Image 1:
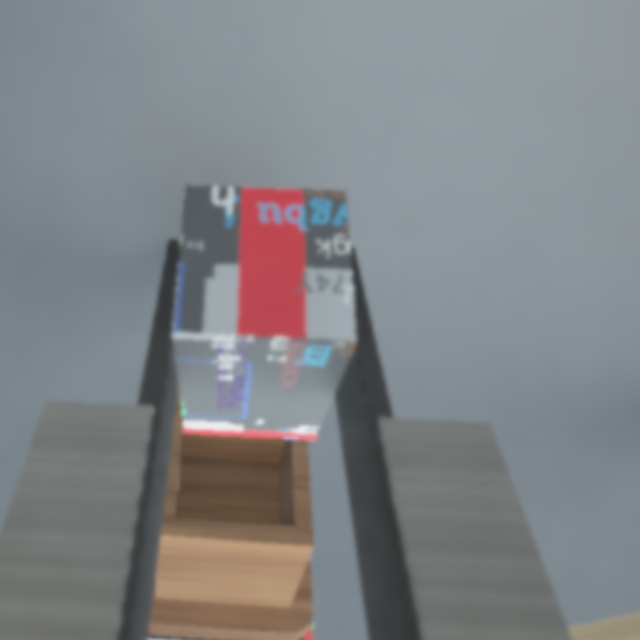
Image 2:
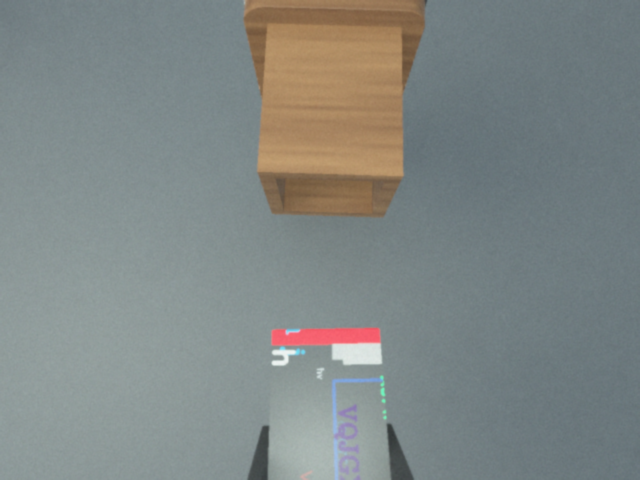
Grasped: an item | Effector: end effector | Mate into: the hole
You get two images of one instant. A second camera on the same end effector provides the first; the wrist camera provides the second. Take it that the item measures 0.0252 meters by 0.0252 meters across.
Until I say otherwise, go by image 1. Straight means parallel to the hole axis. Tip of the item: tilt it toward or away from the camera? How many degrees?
Toward, 13°
